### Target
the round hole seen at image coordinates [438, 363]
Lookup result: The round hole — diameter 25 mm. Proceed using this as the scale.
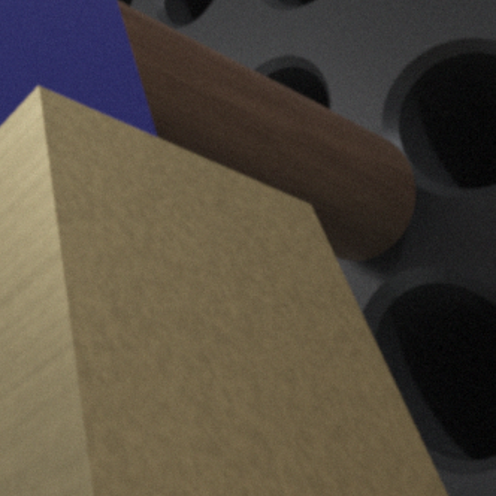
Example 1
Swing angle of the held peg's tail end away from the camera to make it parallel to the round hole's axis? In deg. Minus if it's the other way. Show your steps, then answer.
Leading end at (360, 197)
30 mm back along its center line: (240, 140)
If it were straight, that would be at (240, 144)
The difference has a component of 1.1 px further from the camera
At about 4.2 px/mm, that's 1.1 / 4.2 = 0.3 mm
Its tail end leans asin(0.3 / 30) = 1° that way, so its leading end points nearer to the camera
=> -1
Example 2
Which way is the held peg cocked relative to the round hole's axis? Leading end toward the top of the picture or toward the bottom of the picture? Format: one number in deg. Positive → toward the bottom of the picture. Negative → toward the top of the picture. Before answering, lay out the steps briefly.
Leading end at (360, 197)
30 mm back along its center line: (240, 140)
If it were straight, that would be at (240, 144)
The difference has a component of 3.8 px toward the top of the picture
At about 5.72 px/mm, that's 3.8 / 5.72 = 0.7 mm
Its tail end leans asin(0.7 / 30) = 1° that way, so its leading end points toward the bottom of the picture
=> +1
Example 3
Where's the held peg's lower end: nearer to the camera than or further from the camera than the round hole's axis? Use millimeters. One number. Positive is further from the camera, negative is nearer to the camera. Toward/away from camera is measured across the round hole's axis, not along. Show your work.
Leading end at (360, 197), round hole at (438, 363)
Gap along the axis ≈ 1.6 mm
Pushed straight in, it lands at (366, 200)
Its miss has a component of 112.1 px further from the camera
Scale that way ≈ 5.74 px/mm
Offset = 112.1 / 5.74 = 19.5 mm
=> +19.5
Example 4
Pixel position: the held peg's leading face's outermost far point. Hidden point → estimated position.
(317, 184)
